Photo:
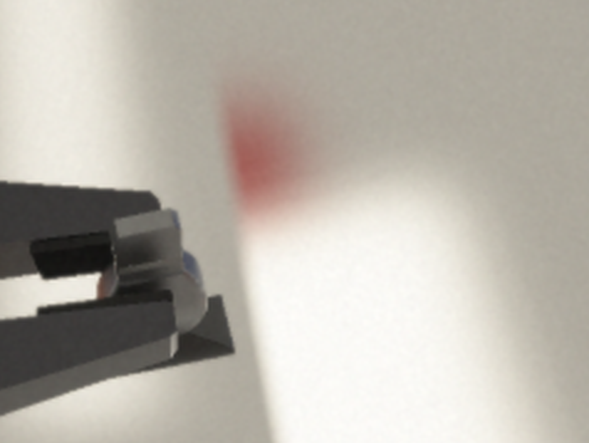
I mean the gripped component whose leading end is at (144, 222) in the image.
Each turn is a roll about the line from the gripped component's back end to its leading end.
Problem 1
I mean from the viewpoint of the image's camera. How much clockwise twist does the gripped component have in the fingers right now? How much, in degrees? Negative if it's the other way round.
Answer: -5
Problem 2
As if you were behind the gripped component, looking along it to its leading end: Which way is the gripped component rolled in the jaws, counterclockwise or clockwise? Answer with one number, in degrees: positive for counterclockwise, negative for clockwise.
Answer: -5
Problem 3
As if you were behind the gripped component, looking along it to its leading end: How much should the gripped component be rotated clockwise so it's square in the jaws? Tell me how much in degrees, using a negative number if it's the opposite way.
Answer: -5
